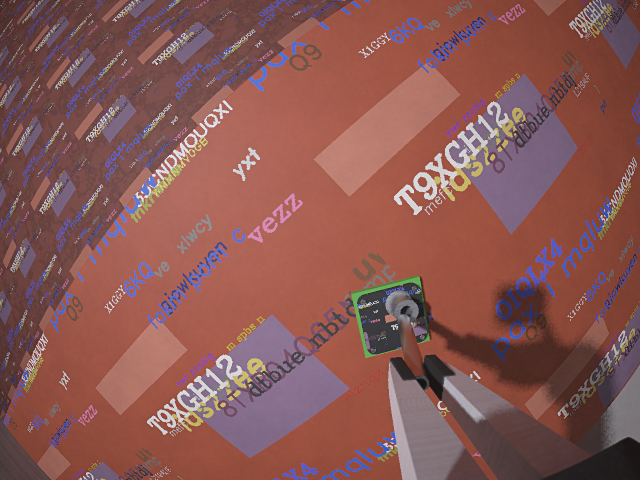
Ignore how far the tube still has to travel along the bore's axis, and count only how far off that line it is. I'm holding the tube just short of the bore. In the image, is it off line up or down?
down
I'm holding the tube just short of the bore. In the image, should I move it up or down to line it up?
up
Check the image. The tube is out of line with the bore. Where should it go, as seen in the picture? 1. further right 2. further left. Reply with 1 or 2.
1
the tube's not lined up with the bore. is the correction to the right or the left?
to the right
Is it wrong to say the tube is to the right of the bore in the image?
Yes
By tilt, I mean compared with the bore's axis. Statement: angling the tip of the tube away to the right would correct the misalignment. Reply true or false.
false
